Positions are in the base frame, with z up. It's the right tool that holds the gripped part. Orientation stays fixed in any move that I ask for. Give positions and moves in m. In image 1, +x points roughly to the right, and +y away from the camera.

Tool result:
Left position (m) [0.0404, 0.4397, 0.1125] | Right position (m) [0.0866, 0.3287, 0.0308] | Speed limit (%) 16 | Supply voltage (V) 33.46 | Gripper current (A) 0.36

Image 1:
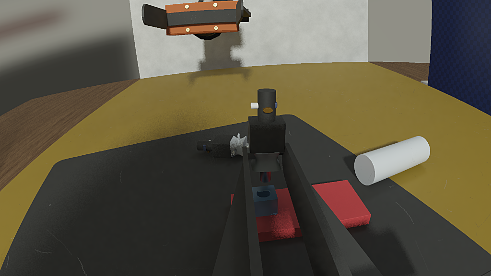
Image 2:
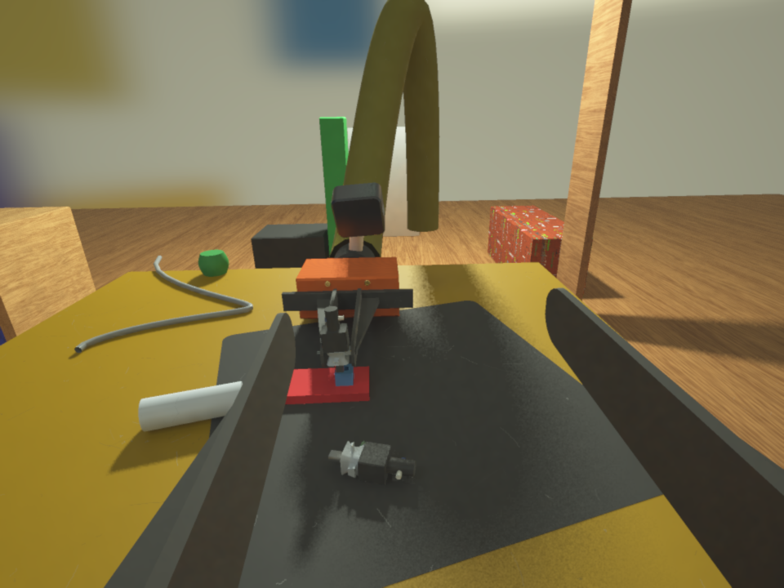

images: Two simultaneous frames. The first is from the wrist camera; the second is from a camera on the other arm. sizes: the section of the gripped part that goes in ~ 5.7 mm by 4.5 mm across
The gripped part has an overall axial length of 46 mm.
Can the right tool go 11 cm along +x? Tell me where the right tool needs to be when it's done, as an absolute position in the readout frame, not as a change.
[0.1966, 0.3287, 0.0308]
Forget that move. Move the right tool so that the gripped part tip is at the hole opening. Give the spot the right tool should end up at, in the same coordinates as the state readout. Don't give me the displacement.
[0.0850, 0.3212, 0.0279]
